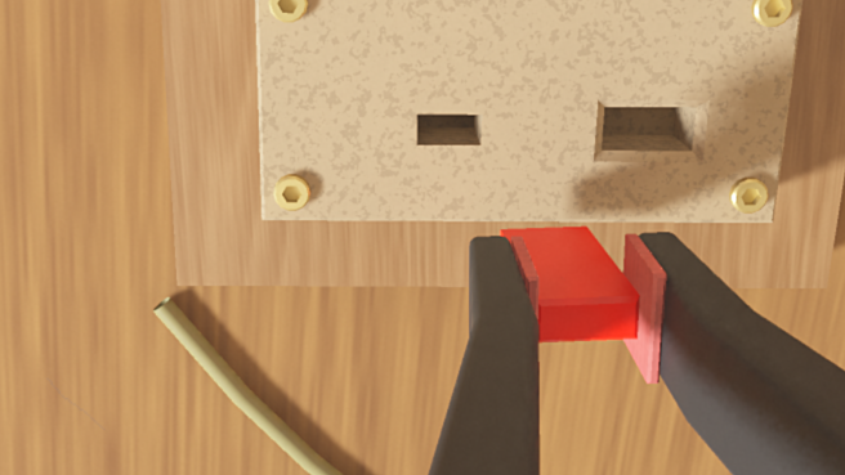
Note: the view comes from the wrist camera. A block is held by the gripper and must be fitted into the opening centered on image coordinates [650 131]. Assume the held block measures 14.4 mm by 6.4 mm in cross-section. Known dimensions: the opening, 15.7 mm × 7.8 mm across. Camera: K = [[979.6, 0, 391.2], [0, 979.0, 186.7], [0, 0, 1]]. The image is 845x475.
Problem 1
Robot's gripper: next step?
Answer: Swing the block's tail end 2.0 degrees left, pivoting on its leading end. Move the block 19.1 mm right and 17.1 mm up in the image. Then slide it straight in.
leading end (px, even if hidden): [542, 244]
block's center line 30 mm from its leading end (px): [585, 317]
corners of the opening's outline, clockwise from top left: [606, 108], [699, 109], [694, 153], [603, 153]
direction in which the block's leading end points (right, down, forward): [-0.05, -0.28, 0.96]
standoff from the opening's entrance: 8.6 mm
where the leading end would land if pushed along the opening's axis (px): [534, 227]
